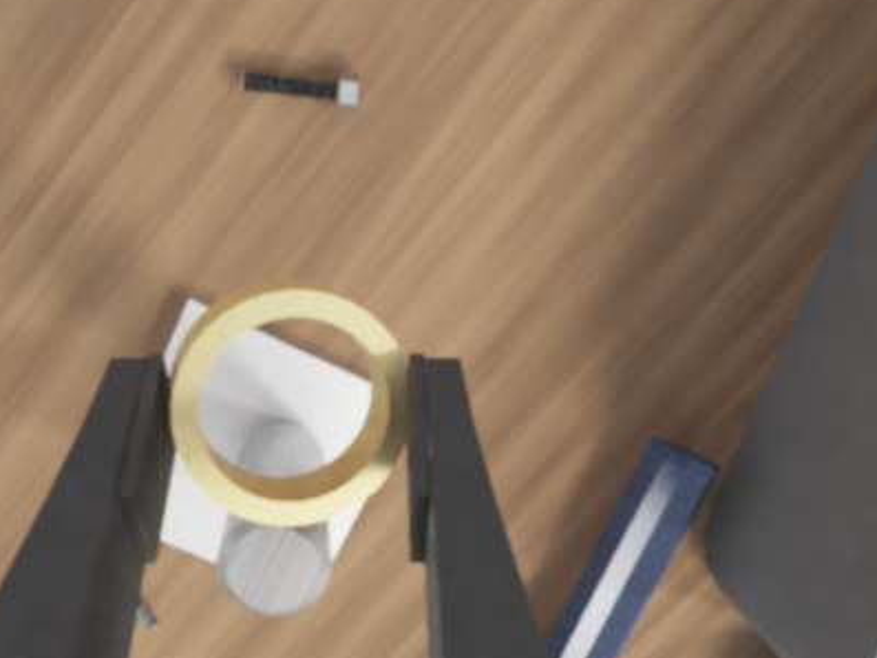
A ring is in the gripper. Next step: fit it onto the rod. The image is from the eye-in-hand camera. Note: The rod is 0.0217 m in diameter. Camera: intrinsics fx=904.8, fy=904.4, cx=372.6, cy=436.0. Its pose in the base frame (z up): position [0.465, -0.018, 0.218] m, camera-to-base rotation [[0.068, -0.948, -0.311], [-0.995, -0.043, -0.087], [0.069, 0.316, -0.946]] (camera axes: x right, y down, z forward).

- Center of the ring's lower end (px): [283, 392]
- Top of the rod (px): [273, 570]
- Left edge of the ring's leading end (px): [168, 387]
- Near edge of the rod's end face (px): [277, 527]
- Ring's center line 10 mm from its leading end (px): [294, 409]
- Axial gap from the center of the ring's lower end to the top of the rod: 16 mm
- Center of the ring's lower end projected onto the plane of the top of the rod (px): [286, 368]
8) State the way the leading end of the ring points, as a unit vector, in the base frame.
[-0.02, 0.18, -0.98]
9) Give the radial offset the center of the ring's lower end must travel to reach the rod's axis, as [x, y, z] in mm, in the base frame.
[-38.9, 0.8, 0.0]
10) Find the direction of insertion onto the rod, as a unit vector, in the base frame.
[0.00, 0.00, -1.00]
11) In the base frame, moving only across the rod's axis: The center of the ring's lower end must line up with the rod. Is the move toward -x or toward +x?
-x
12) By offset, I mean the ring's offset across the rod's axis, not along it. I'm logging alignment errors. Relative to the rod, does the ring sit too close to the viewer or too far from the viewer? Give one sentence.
It sits too close to the viewer.
